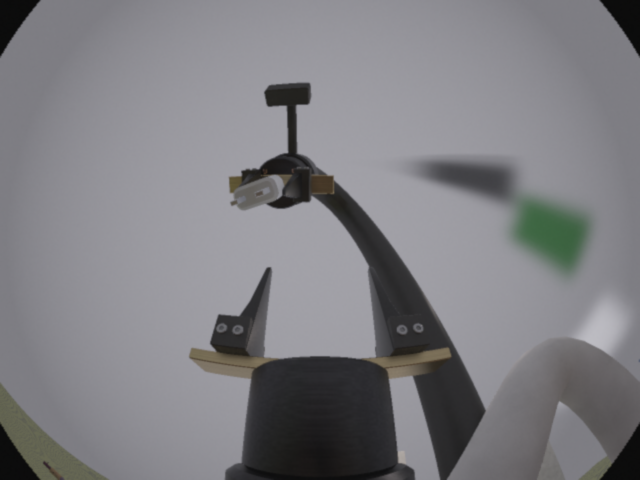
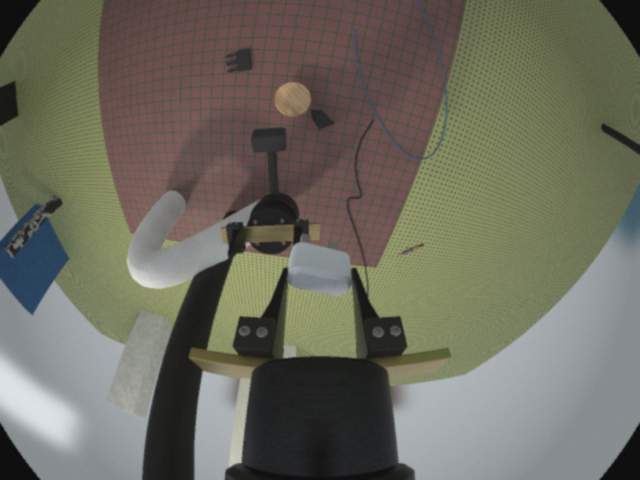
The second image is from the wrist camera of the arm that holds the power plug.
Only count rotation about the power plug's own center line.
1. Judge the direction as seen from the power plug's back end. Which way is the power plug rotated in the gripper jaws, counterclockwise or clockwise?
Clockwise
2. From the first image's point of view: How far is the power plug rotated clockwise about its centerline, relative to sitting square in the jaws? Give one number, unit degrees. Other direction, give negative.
-18
